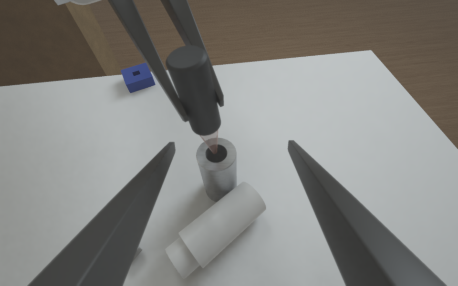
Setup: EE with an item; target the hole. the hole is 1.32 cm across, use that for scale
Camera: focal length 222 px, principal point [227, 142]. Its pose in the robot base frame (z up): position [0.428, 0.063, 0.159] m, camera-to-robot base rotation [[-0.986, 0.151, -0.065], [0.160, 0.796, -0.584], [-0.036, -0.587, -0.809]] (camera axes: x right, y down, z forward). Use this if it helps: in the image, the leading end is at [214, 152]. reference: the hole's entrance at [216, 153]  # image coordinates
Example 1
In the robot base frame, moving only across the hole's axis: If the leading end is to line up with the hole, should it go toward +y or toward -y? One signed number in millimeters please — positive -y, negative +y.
1.8
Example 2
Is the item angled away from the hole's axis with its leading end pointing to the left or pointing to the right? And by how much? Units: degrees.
right, 5°
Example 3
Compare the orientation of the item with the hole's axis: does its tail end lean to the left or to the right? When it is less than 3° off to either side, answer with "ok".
left
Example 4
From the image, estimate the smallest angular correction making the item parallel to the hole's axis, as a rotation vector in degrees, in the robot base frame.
[1, -5, 0]
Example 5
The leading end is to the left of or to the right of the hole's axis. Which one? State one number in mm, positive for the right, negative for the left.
-0.7
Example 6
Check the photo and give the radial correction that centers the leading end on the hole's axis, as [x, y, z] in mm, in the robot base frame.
[-0.8, -1.8, 0.0]
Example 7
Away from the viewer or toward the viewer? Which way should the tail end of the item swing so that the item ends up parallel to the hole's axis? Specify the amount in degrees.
away, 1°
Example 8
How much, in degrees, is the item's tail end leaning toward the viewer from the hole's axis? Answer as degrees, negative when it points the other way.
1
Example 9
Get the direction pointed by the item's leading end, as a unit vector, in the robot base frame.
[-0.08, -0.02, -1.00]
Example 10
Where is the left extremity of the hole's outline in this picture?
[205, 154]
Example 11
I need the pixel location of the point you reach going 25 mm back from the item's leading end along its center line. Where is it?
[206, 125]
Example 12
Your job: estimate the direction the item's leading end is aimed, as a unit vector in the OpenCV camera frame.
[0.11, 0.56, 0.82]
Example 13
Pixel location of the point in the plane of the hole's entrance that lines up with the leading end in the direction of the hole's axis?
[215, 156]
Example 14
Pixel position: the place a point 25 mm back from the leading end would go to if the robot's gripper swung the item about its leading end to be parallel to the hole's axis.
[210, 123]
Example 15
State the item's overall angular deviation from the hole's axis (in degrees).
5°
